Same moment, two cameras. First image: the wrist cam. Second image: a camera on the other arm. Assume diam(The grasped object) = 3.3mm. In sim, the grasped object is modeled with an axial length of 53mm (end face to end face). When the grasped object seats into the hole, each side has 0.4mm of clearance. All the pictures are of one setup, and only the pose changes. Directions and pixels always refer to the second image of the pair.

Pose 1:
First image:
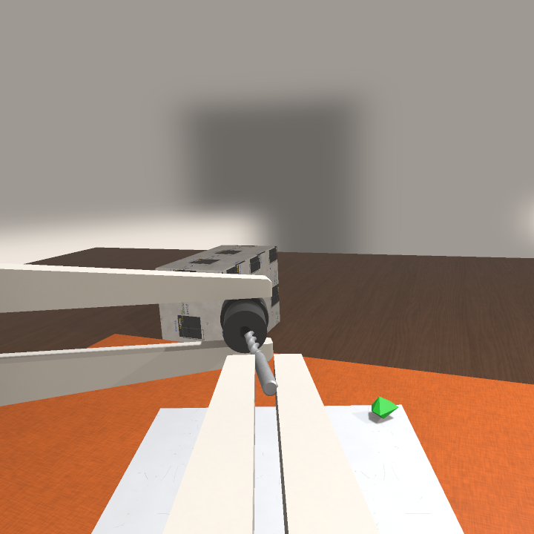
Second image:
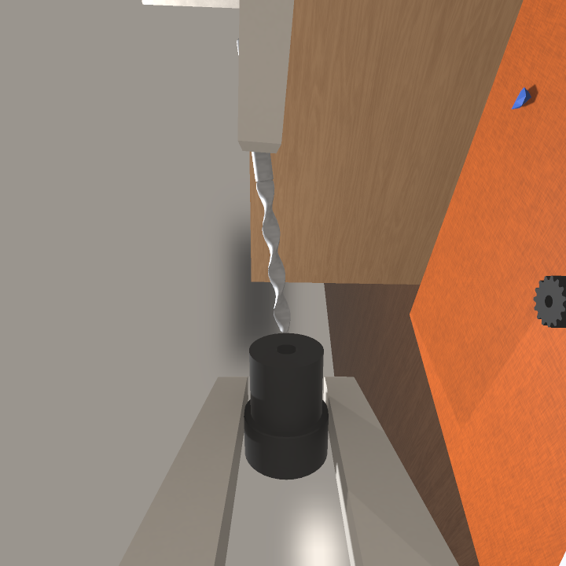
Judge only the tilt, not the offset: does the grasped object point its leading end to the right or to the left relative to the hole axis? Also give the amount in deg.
7° right

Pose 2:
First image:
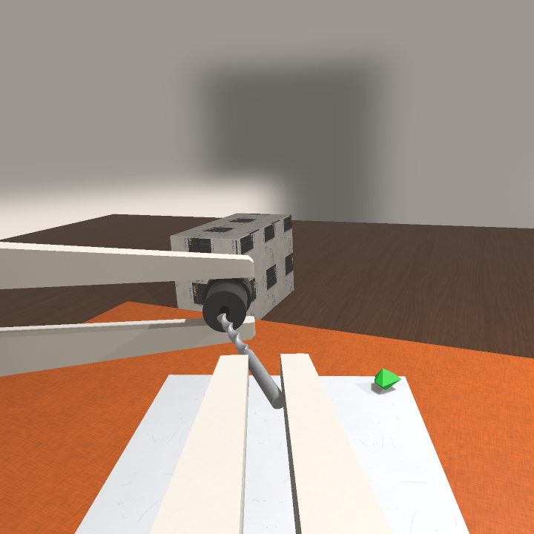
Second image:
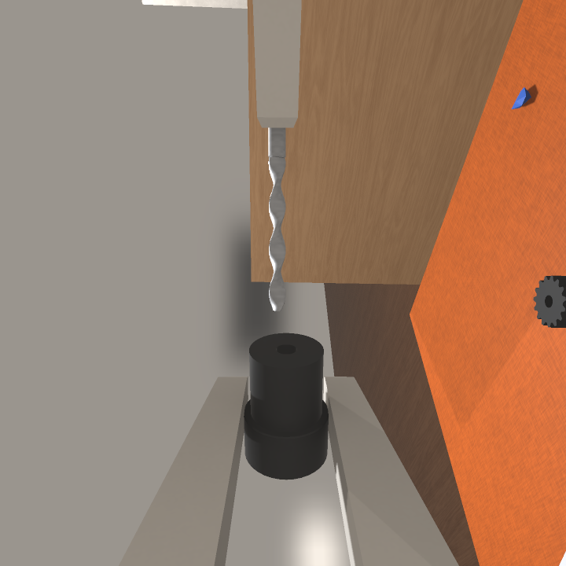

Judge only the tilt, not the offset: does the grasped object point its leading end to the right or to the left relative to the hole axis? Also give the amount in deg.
0°
